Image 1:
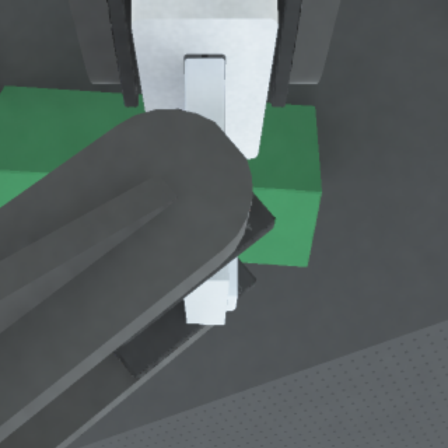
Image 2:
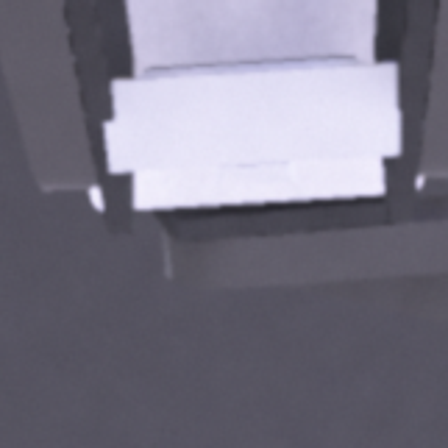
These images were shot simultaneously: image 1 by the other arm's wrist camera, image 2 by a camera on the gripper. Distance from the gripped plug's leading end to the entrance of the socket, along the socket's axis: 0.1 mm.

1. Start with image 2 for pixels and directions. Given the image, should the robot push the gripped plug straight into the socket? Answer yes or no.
Yes. It's lined up and straight, so push it straight in.
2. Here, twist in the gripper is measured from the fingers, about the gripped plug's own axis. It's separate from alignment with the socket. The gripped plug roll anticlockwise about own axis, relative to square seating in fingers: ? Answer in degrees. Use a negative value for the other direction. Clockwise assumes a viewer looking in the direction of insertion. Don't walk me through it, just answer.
1.4
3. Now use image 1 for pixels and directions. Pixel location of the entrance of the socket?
(204, 101)
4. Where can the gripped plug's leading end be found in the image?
(205, 102)
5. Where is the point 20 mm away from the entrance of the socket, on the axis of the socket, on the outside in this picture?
(205, 253)
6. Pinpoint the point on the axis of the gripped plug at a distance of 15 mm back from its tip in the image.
(205, 215)
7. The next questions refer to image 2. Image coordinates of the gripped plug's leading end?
(252, 96)
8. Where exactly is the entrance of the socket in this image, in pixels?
(251, 95)
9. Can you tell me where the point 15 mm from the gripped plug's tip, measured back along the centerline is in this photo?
(251, 107)
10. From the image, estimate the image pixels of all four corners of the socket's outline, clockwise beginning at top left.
(141, 67), (358, 54), (359, 123), (148, 136)
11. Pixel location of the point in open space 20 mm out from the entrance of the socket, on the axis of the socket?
(251, 111)
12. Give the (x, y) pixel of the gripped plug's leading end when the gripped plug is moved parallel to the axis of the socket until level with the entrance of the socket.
(252, 96)
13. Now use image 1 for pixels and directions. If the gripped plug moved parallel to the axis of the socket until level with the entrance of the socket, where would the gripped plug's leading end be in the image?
(205, 101)
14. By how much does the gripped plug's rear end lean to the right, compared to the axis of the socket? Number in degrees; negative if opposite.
0.0
